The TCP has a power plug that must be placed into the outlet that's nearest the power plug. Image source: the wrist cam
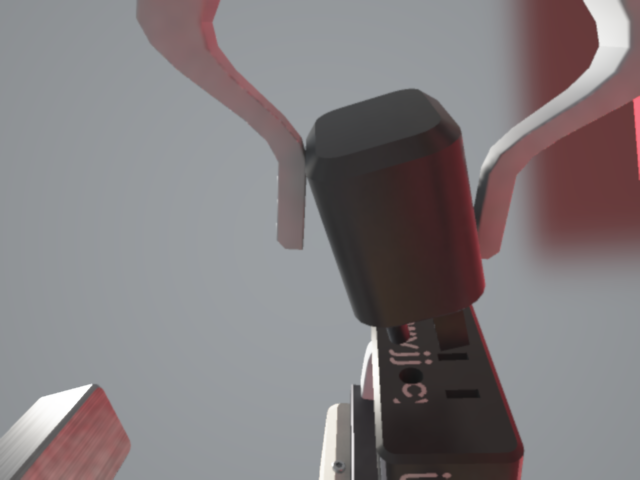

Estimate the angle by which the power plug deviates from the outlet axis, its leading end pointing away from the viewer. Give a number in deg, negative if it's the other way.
6

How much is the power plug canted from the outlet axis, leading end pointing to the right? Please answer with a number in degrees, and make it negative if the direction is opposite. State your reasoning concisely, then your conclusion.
Leading end at [425, 332]
50 mm back along its center line: [374, 129]
If it were straight, that would be at [423, 114]
The difference has a component of 48.0 px to the left
At about 5.6 px/mm, that's 48.0 / 5.6 = 8.6 mm
Its rear end leans asin(8.6 / 50) = 10° that way, so its leading end points to the right
Answer: 10

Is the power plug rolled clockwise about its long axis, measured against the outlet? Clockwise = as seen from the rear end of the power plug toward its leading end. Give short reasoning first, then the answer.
Across its leading end, its midline runs from [390, 340] to [460, 324]
Matched to the outlet, that would run from [390, 339] to [461, 326]
So it's rolled about 4° anticlockwise
Answer: No

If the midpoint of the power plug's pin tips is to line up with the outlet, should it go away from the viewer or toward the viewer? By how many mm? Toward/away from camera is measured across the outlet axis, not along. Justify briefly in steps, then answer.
Leading end at [425, 332], outlet at [435, 375]
Gap along the axis ≈ 13.3 mm
Pushed straight in, it lands at [425, 376]
Its miss has a component of 2.0 px toward the viewer
Scale that way ≈ 2.91 px/mm
Offset = 2.0 / 2.91 = 0.7 mm
Answer: 0.7 mm away

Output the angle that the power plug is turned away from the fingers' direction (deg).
21

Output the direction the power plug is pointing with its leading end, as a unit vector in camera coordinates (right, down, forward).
[0.29, 0.82, 0.50]
